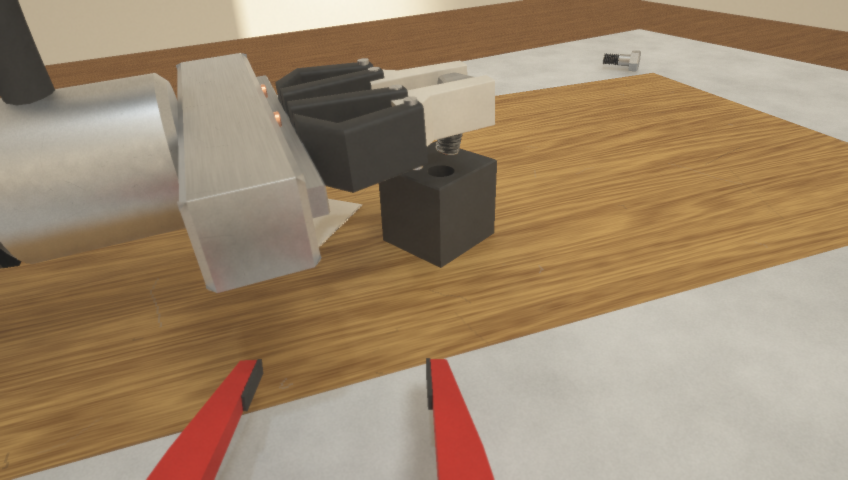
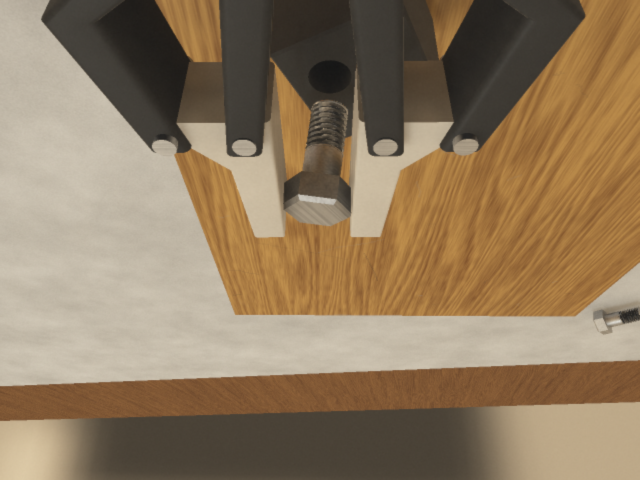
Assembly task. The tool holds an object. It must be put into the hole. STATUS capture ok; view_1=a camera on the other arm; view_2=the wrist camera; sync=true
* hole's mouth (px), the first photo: [440, 171]
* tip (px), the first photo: [447, 150]
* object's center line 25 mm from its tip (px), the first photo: [459, 91]
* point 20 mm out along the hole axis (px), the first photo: [440, 125]
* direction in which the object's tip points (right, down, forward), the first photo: [-0.16, 0.81, 0.56]
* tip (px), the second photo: [330, 109]
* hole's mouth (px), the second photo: [329, 77]
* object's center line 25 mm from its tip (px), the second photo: [318, 195]
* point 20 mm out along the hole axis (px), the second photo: [330, 135]
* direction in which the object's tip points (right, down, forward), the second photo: [0.12, -0.93, 0.34]
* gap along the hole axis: 0.88 cm
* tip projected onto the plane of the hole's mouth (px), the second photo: [329, 85]
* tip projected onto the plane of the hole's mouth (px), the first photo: [447, 169]

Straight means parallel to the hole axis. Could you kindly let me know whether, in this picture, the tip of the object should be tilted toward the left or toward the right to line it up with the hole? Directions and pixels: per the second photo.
The tip should be tilted toward the left.

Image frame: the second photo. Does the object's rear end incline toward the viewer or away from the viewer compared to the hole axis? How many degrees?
away, 9 deg

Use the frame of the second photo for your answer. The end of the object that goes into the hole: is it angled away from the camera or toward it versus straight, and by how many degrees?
Toward the camera, 9°

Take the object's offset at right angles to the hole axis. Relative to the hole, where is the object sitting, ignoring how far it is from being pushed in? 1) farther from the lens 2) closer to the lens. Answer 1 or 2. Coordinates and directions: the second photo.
1

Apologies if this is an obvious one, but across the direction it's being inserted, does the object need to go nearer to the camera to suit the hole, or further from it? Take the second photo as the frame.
nearer

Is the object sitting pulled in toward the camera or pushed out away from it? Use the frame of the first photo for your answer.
Pushed out away from the camera, 1.1 mm.

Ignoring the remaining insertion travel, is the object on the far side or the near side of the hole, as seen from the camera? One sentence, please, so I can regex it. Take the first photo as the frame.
It is on the far side.
